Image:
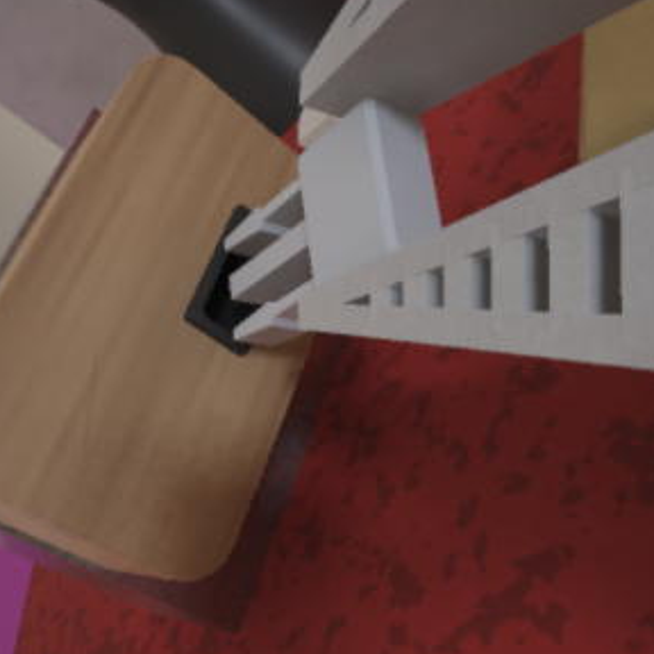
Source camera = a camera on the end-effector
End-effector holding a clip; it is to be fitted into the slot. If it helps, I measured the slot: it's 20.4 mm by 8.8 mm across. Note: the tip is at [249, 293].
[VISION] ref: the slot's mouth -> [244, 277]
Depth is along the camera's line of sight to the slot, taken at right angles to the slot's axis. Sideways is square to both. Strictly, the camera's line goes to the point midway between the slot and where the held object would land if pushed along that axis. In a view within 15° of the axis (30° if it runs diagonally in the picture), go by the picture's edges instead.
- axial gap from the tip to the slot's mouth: 1.6 mm
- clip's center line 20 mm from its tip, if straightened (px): [322, 253]
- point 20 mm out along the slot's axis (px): [315, 236]
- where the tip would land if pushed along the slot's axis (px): [244, 295]
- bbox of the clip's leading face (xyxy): [224, 239, 274, 346]
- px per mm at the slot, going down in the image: 6.1
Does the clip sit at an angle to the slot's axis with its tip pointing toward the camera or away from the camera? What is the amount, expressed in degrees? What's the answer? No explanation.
7 degrees toward
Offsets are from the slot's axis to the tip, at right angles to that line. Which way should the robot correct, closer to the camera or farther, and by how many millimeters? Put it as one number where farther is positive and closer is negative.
+1.8 mm
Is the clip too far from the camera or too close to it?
Too close to the camera, by 1.8 mm.
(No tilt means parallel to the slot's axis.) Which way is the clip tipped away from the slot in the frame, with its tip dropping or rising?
dropping
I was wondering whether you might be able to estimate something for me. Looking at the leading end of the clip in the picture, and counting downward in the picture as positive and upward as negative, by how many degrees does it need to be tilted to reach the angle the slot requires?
-4°
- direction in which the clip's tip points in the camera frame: [-0.58, 0.25, 0.77]
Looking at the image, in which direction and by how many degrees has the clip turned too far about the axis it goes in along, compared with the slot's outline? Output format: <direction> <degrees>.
counterclockwise 26
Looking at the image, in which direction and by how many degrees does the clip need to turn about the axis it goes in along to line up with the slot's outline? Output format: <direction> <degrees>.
clockwise 26
